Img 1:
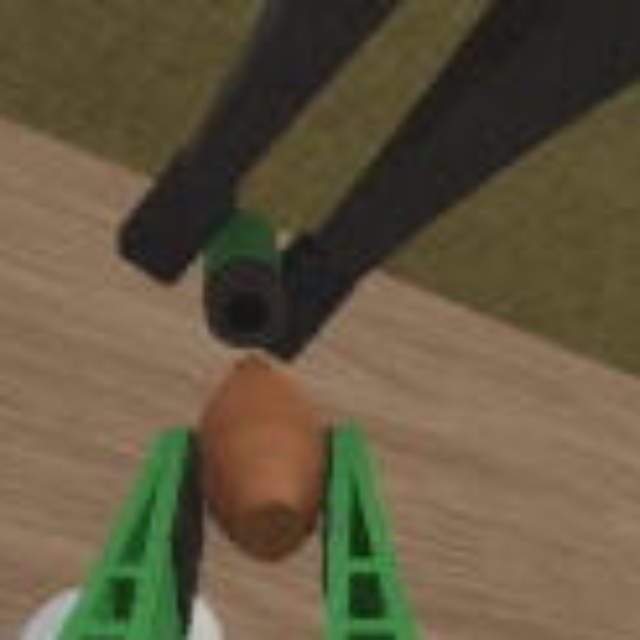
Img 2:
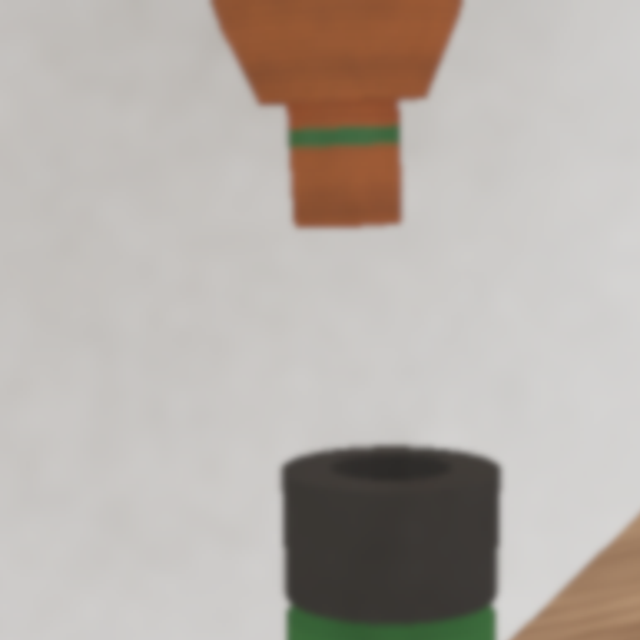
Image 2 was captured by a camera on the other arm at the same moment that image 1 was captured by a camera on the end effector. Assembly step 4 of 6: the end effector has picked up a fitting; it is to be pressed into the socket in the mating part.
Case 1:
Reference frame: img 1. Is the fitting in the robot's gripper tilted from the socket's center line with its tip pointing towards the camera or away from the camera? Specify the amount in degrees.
2° towards

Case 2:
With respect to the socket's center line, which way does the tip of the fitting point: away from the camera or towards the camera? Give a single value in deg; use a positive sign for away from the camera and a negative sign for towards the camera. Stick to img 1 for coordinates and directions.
-2

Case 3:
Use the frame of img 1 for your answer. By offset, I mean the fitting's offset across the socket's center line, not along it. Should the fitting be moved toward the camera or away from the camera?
toward the camera

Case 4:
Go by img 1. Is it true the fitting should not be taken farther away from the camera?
Yes
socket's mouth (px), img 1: x=246, y=312
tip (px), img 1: x=251, y=372
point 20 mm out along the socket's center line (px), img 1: x=253, y=383
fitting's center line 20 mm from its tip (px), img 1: x=262, y=458
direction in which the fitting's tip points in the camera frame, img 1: [-0.14, -0.47, 0.87]
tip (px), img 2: x=348, y=226
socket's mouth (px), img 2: x=391, y=467
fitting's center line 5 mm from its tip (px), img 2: x=343, y=111
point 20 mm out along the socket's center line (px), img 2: x=391, y=10
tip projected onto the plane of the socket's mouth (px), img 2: x=350, y=456
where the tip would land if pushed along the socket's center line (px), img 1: x=247, y=334
